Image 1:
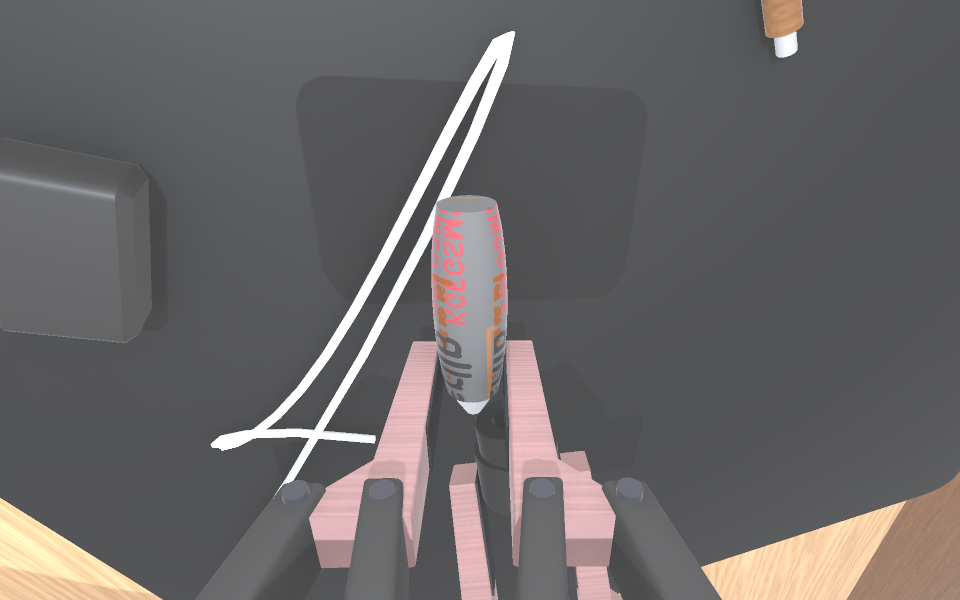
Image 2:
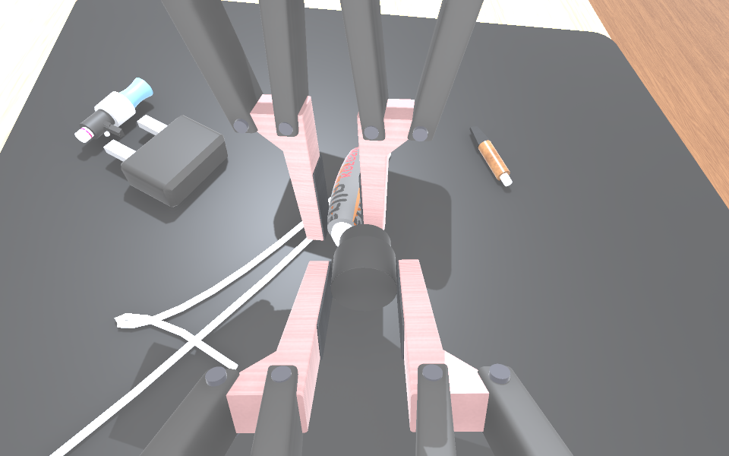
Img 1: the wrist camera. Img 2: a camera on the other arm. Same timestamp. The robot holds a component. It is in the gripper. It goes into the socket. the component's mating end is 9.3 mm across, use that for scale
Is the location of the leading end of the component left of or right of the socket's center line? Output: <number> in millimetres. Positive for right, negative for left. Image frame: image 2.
-9.7
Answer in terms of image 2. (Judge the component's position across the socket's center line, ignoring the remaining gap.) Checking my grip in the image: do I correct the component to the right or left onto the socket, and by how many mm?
Right, 9.7 mm
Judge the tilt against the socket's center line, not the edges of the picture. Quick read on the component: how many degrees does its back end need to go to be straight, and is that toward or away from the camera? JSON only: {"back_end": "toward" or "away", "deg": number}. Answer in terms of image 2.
{"back_end": "away", "deg": 5}
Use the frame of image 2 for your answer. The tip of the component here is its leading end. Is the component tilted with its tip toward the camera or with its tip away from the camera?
It's tilted 5° with its tip away from the camera.
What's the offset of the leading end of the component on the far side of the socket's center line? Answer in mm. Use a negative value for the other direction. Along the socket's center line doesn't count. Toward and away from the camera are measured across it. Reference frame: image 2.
3.4
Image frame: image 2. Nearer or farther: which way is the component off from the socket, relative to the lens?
Farther
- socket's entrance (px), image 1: (511, 417)
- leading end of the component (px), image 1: (473, 409)
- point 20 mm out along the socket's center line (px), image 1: (501, 352)
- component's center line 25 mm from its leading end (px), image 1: (470, 330)
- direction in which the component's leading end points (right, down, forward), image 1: [0.01, 0.89, 0.46]
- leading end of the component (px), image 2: (340, 243)
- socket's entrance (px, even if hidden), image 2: (365, 242)
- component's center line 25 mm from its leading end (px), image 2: (350, 202)
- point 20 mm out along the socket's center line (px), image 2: (365, 210)
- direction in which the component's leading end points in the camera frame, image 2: [-0.13, 0.72, -0.68]
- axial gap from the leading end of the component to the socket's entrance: 2.3 mm
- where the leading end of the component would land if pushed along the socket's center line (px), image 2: (339, 247)
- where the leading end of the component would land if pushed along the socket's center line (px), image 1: (474, 416)
